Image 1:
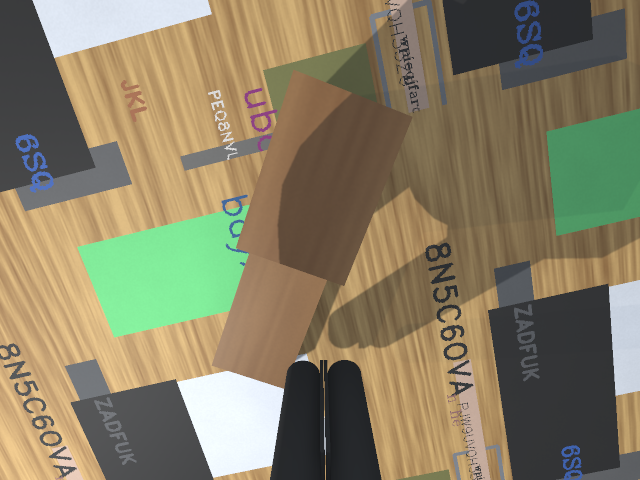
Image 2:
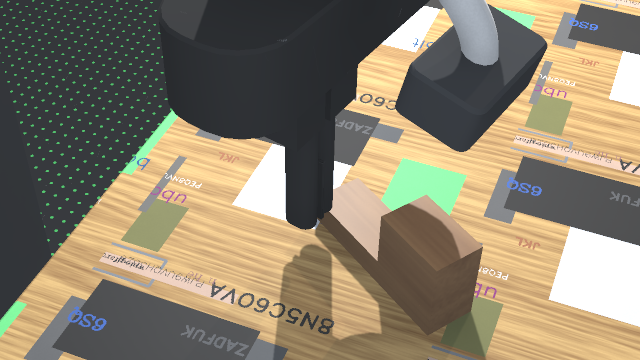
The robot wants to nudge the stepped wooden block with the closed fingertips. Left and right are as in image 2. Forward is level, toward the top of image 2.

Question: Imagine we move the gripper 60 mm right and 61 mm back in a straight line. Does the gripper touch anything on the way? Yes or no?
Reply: Yes
